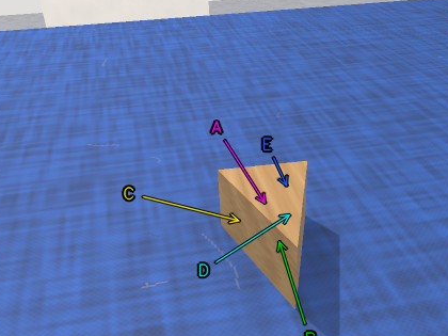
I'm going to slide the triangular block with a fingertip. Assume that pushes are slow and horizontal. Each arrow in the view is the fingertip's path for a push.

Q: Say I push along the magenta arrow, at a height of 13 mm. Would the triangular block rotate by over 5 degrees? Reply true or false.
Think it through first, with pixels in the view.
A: The push goes from (224, 140) to (264, 202).
In the view, it goes mostly down.
The center of mass is at (272, 218).
The push's line passes through the center of mass.
Pushing down, through the center of mass, slides it with almost no turn.
Answer: false
